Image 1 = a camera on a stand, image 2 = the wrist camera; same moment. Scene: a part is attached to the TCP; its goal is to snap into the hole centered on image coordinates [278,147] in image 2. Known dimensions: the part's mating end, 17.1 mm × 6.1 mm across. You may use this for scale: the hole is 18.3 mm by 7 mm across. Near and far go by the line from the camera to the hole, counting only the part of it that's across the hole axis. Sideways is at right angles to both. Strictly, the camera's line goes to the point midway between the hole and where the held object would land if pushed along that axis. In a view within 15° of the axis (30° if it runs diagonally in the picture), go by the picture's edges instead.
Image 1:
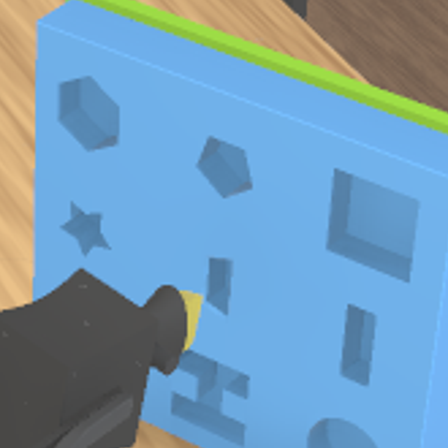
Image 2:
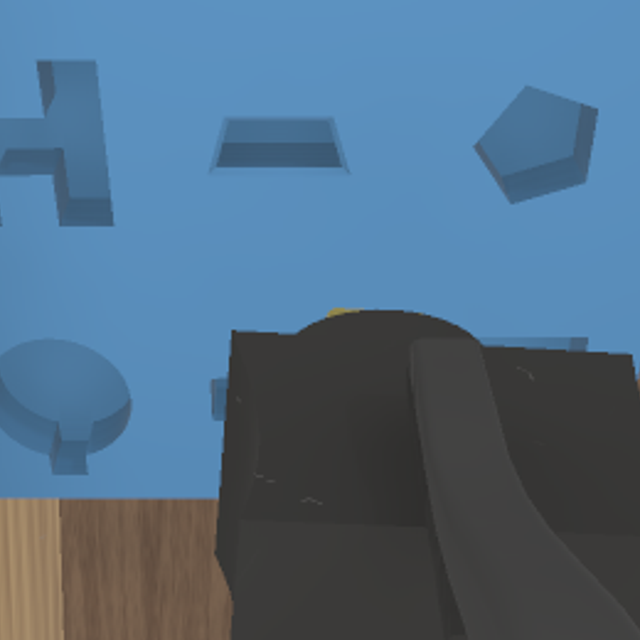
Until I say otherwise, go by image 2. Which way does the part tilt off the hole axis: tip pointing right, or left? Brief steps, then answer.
Tip at (375, 328)
30 mm back along its center line: (413, 451)
If it were straight, that would be at (392, 477)
The difference has a component of 20.9 px right
At about 9.49 px/mm, that's 20.9 / 9.49 = 2.2 mm
Its tail end leans asin(2.2 / 30) = 4° that way, so its tip points left
Answer: Left
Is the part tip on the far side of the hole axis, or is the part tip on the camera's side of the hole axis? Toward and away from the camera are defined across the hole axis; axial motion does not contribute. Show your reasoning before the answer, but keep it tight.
Image 2: tip at (375, 328), hole at (278, 147)
Image 1: tip at (191, 313), hole at (216, 285)
Let g be the gap along the axis, d the offset away from image 2's camera, and s the offset to the right in image 2
s ≈ 11.8 mm
In image 2 it looks 22.1 mm out along the axis: 0.39 g + 0.92 d - 0.08 s = 22.1
In image 1 it looks 9.4 mm out along the axis: 0.72 g - 0.46 d - 0.52 s = 9.4
Solving: g = 29.6 mm, d = 12.5 mm
Answer: Far side
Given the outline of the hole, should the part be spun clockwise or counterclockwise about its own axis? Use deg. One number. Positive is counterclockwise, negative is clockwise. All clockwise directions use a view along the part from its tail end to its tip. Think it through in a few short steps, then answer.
Across its tip, its midline runs from (321, 325) to (429, 331)
Matched to the hole, that would run from (320, 330) to (430, 326)
So it's rolled about 6° clockwise
Answer: +6
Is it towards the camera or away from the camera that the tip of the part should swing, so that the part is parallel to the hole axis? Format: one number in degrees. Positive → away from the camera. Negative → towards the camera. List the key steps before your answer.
If it were straight, the part would be seen about 32° from end-on
It's seen about 26° from end-on
Its tail end leans 32 - 26 = 6° towards the camera, so its tip points away from the camera
Answer: -6
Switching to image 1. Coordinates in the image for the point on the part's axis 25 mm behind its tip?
(125, 348)
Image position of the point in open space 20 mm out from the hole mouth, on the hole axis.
(173, 319)
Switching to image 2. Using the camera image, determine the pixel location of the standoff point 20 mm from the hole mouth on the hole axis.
(277, 209)
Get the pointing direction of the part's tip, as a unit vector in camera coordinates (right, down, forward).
[-0.07, -0.52, 0.85]
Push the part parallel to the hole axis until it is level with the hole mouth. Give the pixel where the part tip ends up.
(363, 222)
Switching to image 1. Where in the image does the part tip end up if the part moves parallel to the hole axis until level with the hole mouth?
(256, 262)
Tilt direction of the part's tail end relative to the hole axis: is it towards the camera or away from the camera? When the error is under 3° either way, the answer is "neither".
neither
